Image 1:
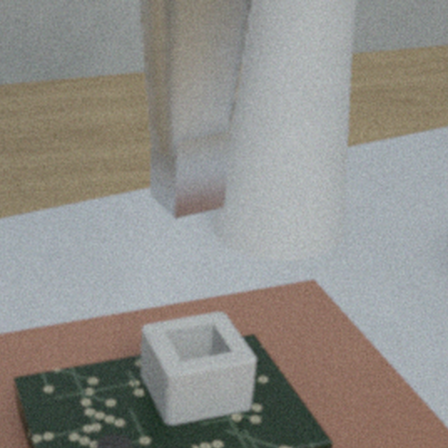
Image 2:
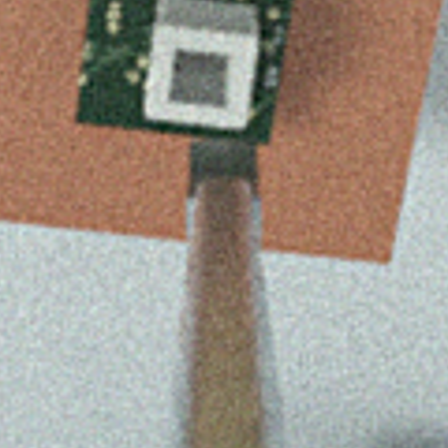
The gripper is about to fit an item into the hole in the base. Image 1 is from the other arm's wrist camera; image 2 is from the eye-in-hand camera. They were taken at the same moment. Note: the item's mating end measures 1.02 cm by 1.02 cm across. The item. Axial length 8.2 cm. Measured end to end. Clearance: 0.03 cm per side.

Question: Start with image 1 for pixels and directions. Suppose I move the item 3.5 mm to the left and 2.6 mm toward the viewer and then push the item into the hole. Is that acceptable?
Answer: No. That move goes the wrong way. Turn the item 8.0° clockwise, as seen from its back end. Shift the item 3.5 mm to the right and 2.6 mm toward the viewer. Then slide it straight in.

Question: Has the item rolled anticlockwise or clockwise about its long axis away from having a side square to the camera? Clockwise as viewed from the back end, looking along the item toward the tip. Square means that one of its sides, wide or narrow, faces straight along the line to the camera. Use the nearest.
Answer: Anticlockwise

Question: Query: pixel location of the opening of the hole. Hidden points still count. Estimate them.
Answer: (197, 341)

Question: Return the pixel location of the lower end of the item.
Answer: (186, 202)

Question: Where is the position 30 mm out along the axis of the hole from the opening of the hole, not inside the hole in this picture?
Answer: (205, 208)

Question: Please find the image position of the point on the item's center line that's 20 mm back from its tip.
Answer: (191, 96)

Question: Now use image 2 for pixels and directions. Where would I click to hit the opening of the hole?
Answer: (200, 78)

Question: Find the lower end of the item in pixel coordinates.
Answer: (223, 168)

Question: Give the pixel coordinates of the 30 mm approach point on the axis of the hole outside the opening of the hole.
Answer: (197, 179)

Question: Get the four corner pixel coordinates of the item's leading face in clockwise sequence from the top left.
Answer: (191, 140), (255, 140), (255, 196), (192, 196)

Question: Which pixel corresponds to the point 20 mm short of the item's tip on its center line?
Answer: (224, 257)

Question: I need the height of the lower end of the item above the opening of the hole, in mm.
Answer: 29.9 mm

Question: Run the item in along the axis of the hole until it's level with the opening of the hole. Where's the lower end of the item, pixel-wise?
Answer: (222, 69)

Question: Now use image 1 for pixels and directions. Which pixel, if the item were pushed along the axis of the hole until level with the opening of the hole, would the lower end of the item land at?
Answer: (180, 333)
